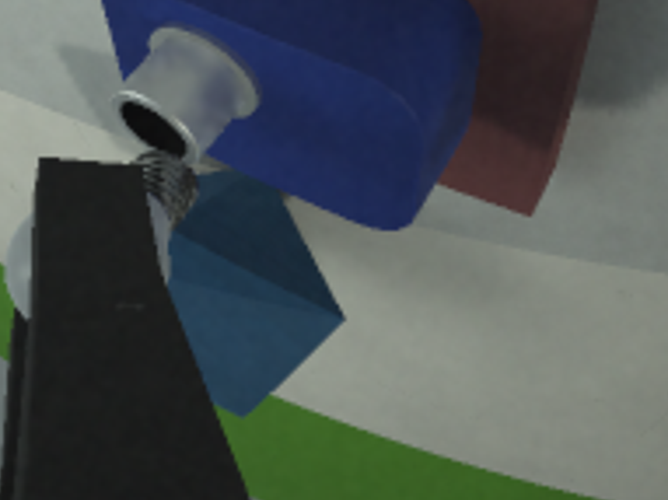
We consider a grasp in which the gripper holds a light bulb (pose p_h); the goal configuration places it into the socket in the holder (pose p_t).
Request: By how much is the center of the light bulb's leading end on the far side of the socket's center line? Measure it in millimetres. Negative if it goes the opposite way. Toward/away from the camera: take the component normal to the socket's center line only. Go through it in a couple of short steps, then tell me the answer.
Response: Leading end at x=164, y=180, socket at x=153, y=130
Gap along the axis ≈ 4.9 mm
Pushed straight in, it lands at x=183, y=158
Its miss has a component of 4.0 px further from the camera
Scale that way ≈ 2.39 px/mm
Offset = 4.0 / 2.39 = 1.7 mm
Answer: 1.7
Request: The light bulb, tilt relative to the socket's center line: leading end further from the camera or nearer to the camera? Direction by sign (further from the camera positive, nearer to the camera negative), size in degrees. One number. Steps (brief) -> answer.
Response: If it were straight, the light bulb would be seen about 70° from end-on
It's seen about 39° from end-on
Its tail end leans 70 - 39 = 31° nearer to the camera, so its leading end points further from the camera
Answer: 31
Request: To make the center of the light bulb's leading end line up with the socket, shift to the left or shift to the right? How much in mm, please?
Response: 6.7 mm left
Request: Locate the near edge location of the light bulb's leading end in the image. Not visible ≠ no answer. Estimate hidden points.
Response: x=184, y=159
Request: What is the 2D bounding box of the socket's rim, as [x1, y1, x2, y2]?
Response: [119, 101, 187, 157]
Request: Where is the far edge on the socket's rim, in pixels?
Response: x=143, y=141
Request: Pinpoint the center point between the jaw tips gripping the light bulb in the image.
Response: x=72, y=258
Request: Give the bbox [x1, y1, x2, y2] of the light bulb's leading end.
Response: [130, 149, 199, 211]
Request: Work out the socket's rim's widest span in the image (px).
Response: 82
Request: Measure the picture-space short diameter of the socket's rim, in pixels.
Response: 31
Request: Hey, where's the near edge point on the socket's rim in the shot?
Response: x=163, y=117
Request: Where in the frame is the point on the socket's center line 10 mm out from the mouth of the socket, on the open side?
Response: x=112, y=174
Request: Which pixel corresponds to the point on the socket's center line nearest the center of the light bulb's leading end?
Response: x=133, y=152
